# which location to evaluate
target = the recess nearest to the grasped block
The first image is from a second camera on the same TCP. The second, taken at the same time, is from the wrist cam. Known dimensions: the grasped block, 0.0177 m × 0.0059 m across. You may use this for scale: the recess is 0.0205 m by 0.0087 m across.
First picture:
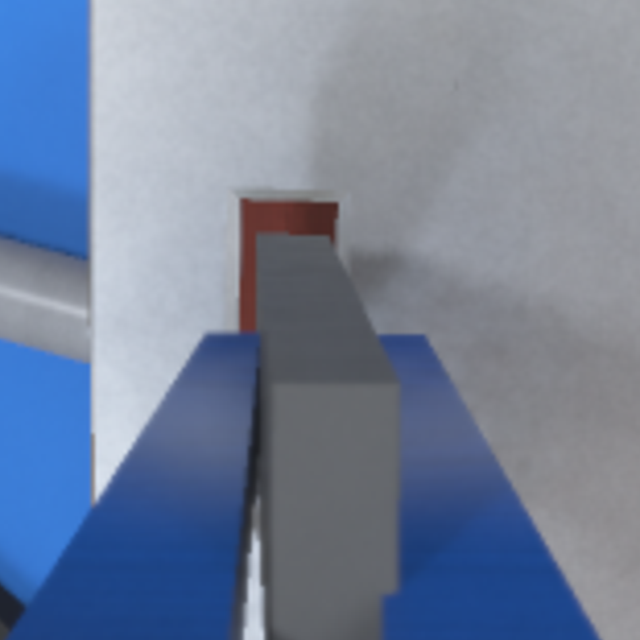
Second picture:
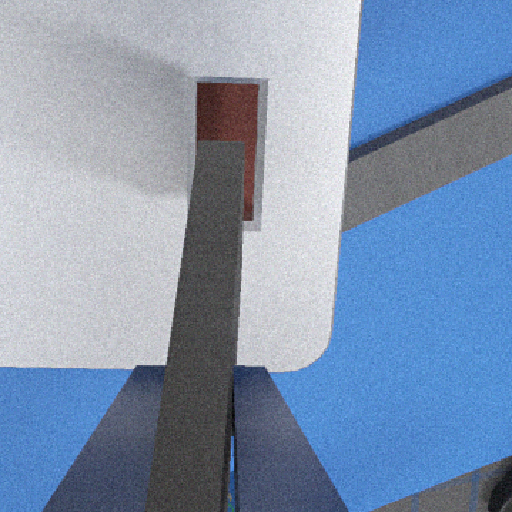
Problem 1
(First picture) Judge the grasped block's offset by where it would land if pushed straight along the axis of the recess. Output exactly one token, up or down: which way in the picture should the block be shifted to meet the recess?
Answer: down
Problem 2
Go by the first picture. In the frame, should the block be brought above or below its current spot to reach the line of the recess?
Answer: Below
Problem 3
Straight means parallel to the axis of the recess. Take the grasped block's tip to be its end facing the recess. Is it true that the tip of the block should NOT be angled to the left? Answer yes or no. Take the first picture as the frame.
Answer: yes
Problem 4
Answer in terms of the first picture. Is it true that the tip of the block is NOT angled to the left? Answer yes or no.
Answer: no
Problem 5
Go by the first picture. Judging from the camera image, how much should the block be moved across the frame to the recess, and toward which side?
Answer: 1 mm toward the left
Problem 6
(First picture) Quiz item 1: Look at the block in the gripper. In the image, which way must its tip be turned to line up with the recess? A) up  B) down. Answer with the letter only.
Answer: A
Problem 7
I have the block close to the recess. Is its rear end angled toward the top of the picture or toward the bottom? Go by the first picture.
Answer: Top
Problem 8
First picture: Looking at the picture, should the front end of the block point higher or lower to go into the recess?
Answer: higher
